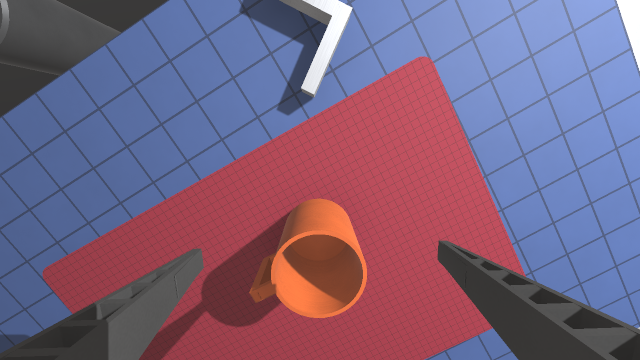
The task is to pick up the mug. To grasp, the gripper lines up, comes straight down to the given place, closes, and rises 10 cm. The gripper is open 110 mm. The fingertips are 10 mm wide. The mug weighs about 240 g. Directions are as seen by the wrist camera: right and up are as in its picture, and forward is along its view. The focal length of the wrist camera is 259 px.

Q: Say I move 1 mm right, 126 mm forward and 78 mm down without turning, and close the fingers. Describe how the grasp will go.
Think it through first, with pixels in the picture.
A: Open fingertips: [263, 300] and [378, 296]
Their height above the table: 76 mm
Way in: a finger hits the mug at [257, 302].
Answer: A finger hits the mug on the way in.
